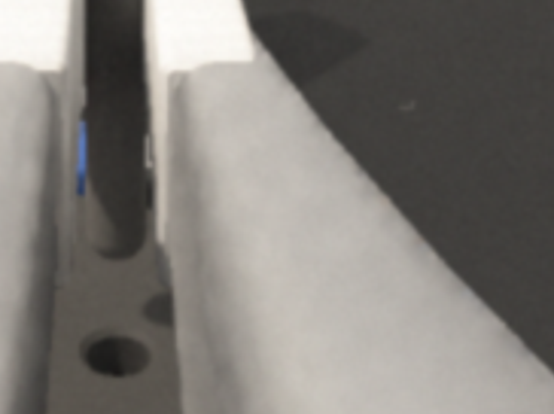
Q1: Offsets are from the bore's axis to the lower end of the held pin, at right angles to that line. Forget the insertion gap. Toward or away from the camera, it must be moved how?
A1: Toward the camera
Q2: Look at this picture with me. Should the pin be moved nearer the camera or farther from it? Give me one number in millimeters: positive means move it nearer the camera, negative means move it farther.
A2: +5 mm
